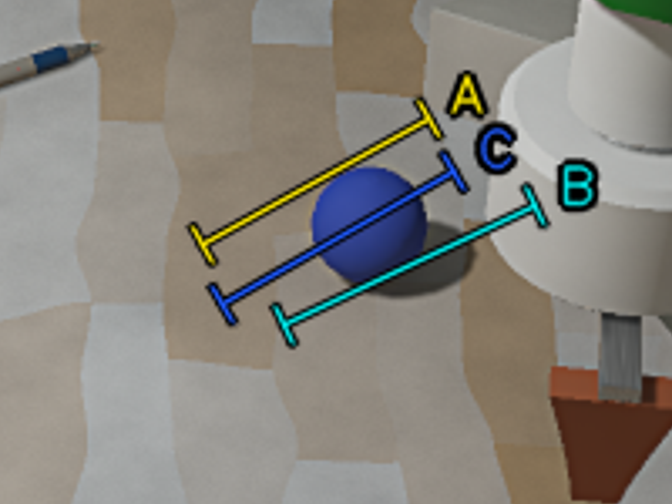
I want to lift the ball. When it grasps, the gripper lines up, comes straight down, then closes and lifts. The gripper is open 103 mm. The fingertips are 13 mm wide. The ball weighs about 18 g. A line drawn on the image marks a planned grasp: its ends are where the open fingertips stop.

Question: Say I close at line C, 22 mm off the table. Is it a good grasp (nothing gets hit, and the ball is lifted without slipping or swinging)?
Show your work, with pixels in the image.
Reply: Open fingertips: (222, 304) and (453, 171)
Way in: clear.
The fingers overlap it by 17 mm from their tips.
Width at the pads: 36 mm
Once gripped, the pads press on it about 10° from head-on.
Weight: about 18 g
Center of mass: (369, 225), 1 mm horizontally from the middle of where it's gripped
The pads can hold that.
Answer: Yes.
